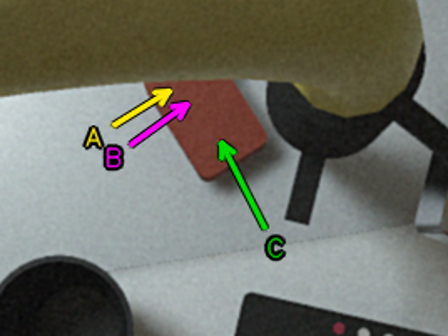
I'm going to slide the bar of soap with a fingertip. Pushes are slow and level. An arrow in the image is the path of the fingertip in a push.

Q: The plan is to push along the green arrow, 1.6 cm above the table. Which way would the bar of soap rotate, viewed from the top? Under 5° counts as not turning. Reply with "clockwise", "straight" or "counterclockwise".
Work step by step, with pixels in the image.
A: The push goes from [264, 227] to [221, 143].
In the image, it goes mostly up.
The center of mass is at [205, 113].
The push's line passes through the center of mass.
Pushing up, through the center of mass, slides it with almost no turn.
Answer: straight
